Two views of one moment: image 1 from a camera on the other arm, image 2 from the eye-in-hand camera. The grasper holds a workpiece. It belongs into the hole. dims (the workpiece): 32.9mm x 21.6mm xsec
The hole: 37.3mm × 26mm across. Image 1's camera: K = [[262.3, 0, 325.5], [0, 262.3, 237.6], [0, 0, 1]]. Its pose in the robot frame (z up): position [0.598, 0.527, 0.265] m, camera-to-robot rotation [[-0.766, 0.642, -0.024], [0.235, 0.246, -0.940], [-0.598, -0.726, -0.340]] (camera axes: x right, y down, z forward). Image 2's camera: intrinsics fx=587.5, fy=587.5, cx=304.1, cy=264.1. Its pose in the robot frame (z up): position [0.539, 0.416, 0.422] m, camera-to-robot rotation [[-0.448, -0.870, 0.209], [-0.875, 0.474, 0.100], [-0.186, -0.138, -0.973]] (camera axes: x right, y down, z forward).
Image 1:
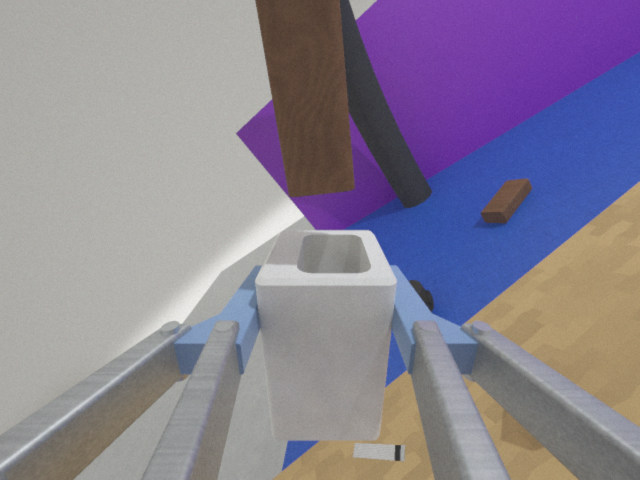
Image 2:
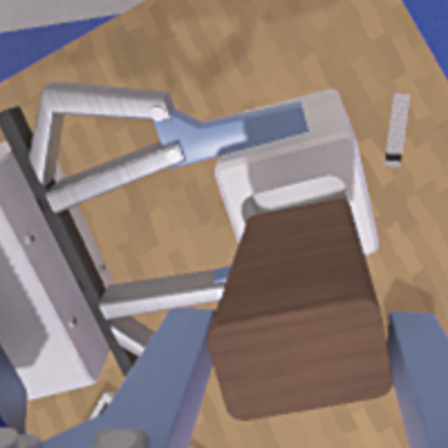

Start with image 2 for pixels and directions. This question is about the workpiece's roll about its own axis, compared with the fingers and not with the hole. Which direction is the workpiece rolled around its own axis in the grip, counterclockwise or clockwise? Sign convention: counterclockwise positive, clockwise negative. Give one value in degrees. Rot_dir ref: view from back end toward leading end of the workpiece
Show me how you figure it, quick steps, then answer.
Across its leading end, its midline runs from (251, 249) to (355, 229)
Square in the fingers, that would run from (249, 238) to (356, 240)
So it's rolled about 12° counterclockwise
Final answer: 12

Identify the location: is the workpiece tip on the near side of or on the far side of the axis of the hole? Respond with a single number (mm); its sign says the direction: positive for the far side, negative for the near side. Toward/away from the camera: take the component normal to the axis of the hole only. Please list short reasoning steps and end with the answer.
Image 2: leading end at (303, 239), hole at (298, 219)
Image 1: leading end at (323, 185), hole at (333, 250)
Let g be the gap along the axis, d the offset away from image 2's camera, and s the offset to the right in image 2
s ≈ 1.3 mm
In image 2 it looks 6.1 mm out along the axis: 0.39 g + 0.92 d - 0.01 s = 6.1
In image 1 it looks 24.0 mm out along the axis: 0.92 g - 0.08 d + 0.4 s = 24.0
Solving: g = 25.2 mm, d = -4.0 mm
Final answer: -4.0

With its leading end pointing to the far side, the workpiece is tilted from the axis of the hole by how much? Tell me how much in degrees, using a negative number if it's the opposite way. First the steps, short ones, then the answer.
If it were straight, the workpiece would be seen about 25° from end-on
It's seen about 18° from end-on
Its back end leans 25 - 18 = 7° to the near side, so its leading end points to the far side
Final answer: 7
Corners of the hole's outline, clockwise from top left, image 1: (304, 234), (360, 234), (373, 273), (295, 273)
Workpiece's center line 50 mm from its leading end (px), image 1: (303, 20)
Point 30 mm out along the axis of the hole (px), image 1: (333, 173)
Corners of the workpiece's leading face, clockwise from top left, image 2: (243, 216), (349, 195), (361, 261), (259, 280)
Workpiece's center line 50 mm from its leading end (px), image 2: (301, 306)
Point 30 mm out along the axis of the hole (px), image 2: (299, 257)
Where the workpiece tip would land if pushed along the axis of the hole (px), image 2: (301, 209)
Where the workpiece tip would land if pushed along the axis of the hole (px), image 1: (324, 248)
